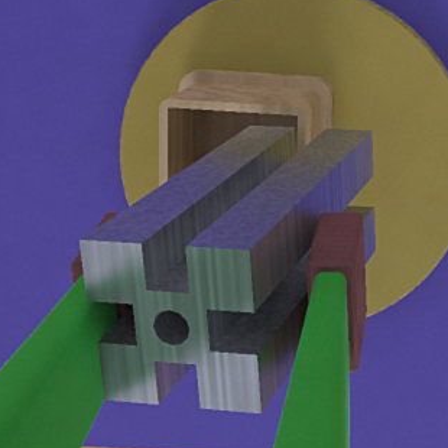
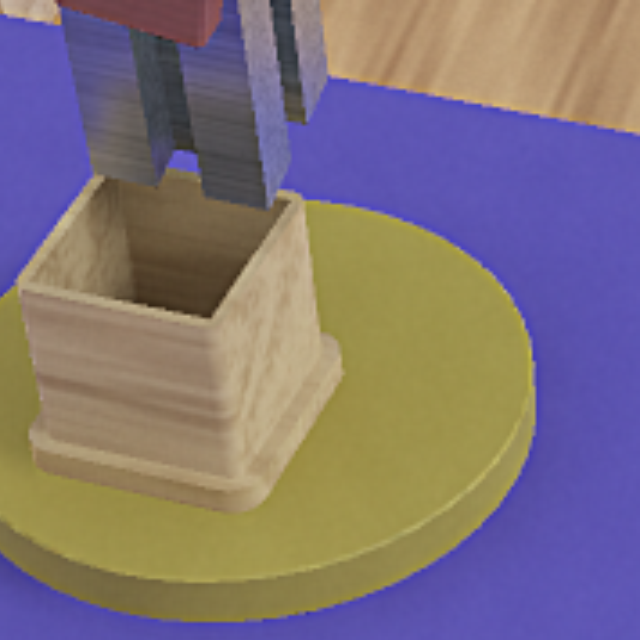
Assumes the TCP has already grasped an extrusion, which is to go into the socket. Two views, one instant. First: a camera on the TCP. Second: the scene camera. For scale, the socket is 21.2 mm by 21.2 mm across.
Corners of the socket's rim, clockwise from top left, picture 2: x=114, y=164, x=291, y=200, x=210, y=319, x=28, y=281
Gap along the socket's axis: 0.52 cm
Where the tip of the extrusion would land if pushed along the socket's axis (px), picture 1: x=317, y=181
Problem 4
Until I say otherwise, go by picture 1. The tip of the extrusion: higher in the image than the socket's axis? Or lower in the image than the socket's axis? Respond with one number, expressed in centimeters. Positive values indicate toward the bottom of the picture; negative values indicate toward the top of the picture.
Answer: 0.11
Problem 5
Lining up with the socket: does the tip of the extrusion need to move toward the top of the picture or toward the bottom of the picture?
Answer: Up
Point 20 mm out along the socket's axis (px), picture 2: x=135, y=85
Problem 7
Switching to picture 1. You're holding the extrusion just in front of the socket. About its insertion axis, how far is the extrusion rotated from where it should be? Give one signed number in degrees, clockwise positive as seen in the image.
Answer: -4°
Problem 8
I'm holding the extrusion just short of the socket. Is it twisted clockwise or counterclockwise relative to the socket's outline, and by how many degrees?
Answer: Counterclockwise, 4 degrees.
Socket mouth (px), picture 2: x=161, y=240
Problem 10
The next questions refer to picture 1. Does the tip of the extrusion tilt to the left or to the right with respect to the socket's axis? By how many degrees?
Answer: Right, 10 deg
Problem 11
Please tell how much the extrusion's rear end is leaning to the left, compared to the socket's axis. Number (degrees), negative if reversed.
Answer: 10
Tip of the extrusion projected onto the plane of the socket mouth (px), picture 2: x=217, y=163
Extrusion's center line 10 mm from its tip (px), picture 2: x=201, y=59
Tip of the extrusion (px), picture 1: x=313, y=188
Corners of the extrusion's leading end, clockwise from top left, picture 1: x=250, y=125, x=372, y=130, x=375, y=250, x=258, y=243
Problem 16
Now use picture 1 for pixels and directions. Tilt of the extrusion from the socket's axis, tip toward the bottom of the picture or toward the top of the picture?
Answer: Up
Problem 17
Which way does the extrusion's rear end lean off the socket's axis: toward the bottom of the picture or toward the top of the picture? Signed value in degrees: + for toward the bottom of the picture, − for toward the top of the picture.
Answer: 4
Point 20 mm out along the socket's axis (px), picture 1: x=204, y=203
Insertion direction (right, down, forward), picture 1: [0.00, -0.25, 0.97]
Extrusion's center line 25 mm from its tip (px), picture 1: x=259, y=241
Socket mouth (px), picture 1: x=231, y=174
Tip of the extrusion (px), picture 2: x=211, y=124
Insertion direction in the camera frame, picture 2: [0.05, 0.67, 0.74]
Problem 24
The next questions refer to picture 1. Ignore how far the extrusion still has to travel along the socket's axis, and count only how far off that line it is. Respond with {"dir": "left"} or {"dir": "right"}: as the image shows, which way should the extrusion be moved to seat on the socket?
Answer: {"dir": "left"}
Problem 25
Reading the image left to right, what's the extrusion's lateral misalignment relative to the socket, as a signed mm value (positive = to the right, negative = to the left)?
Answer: +14.1 mm
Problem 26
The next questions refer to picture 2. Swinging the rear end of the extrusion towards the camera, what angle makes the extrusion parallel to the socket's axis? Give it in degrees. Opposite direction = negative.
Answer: -11
